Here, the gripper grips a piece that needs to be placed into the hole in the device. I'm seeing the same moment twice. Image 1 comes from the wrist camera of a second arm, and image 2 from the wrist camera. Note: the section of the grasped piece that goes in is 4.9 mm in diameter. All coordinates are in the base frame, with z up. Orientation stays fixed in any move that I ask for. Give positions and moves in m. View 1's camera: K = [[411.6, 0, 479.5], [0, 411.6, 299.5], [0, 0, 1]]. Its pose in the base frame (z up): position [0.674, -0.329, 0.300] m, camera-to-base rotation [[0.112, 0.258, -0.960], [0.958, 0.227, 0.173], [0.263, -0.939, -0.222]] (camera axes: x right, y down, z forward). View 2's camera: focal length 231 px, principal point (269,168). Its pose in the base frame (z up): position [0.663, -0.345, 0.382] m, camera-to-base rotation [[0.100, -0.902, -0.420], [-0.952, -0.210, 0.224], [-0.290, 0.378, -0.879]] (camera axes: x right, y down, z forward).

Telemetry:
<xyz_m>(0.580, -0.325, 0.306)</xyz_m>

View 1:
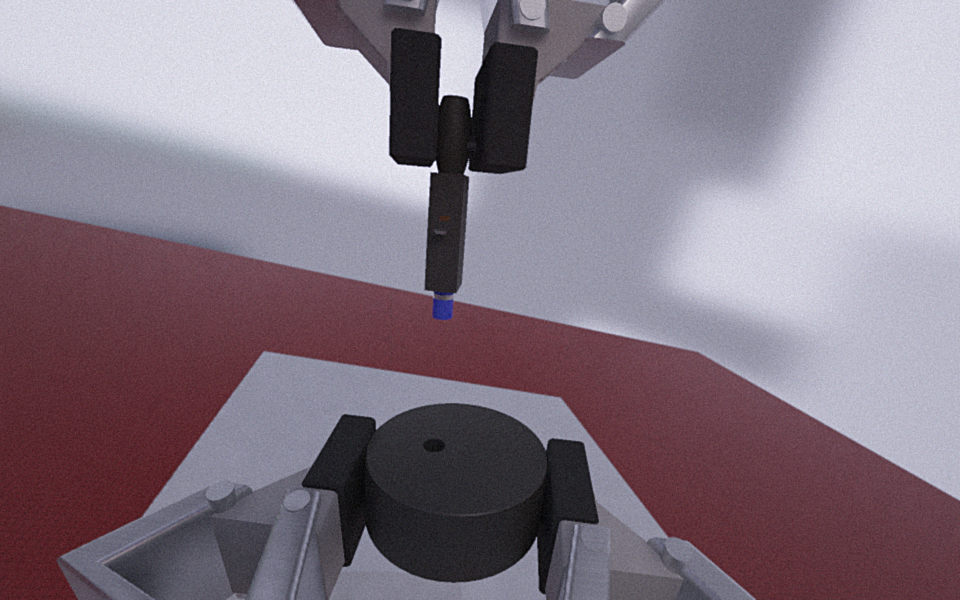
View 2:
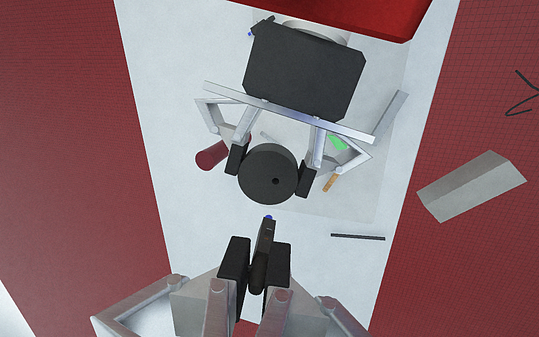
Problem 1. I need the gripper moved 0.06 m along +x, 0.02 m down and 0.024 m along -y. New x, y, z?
(0.640, -0.349, 0.286)
